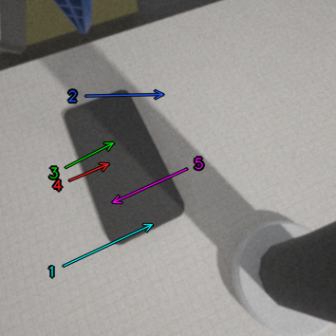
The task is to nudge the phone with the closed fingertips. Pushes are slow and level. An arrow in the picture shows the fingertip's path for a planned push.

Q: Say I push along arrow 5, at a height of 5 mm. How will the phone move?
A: It slides, and turns clockwise by about 35° (seen from above).
